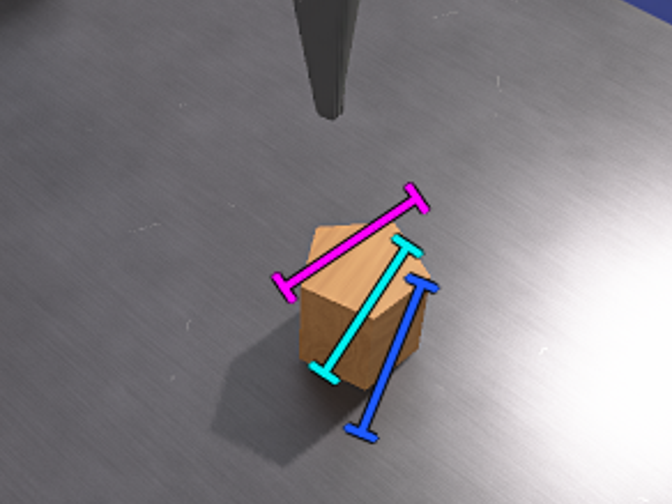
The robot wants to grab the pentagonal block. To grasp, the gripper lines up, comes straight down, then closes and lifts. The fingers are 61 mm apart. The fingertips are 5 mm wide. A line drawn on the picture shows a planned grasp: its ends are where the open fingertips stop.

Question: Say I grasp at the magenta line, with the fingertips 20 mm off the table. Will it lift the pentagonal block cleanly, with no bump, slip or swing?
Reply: No
